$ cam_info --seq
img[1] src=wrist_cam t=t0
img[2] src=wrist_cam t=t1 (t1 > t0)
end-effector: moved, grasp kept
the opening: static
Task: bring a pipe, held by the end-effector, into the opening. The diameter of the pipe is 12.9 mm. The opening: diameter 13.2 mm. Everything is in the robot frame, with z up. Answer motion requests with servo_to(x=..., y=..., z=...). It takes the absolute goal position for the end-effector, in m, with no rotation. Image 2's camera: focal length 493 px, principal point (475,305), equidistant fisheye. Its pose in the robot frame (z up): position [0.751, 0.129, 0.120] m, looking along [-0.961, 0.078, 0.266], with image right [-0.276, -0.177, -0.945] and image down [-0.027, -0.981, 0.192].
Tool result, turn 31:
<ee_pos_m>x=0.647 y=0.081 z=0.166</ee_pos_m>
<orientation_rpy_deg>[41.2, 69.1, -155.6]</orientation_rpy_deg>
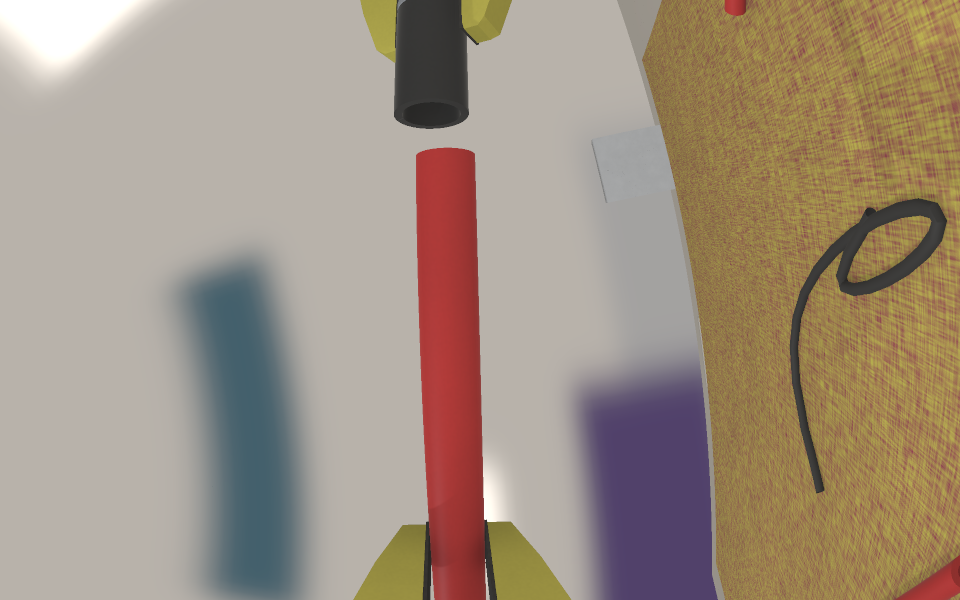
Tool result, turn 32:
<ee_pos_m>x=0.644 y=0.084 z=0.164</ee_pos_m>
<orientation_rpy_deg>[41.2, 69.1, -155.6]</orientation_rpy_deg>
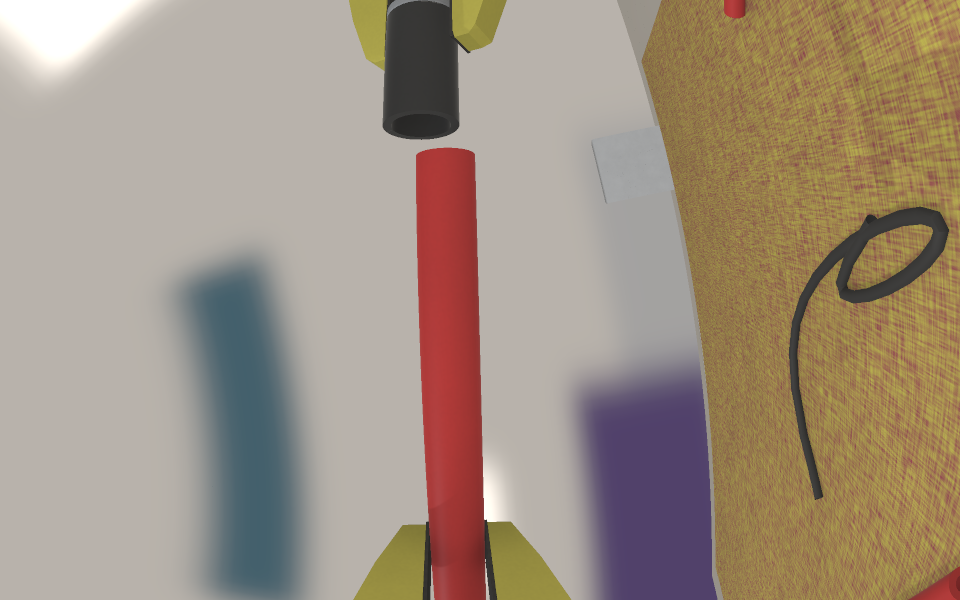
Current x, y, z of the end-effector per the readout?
x=0.644 y=0.084 z=0.164
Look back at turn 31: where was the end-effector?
x=0.647 y=0.081 z=0.166
